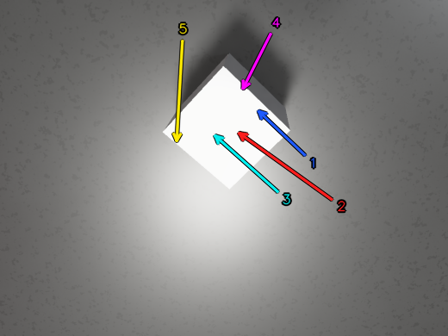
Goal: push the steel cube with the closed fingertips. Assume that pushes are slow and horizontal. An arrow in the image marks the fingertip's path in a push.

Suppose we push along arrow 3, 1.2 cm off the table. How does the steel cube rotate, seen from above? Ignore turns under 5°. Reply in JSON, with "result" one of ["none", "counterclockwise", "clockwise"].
{"result": "clockwise"}
